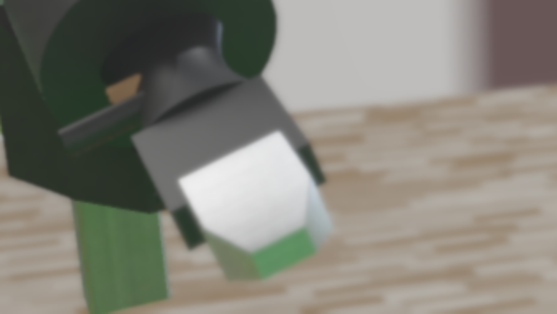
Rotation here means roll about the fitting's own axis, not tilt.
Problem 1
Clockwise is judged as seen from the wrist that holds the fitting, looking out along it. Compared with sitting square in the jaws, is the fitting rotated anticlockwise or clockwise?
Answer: clockwise
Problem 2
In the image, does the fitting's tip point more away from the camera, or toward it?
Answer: toward
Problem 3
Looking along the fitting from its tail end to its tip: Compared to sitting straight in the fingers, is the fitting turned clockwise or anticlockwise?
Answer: clockwise
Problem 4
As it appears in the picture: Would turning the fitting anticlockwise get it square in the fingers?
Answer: no
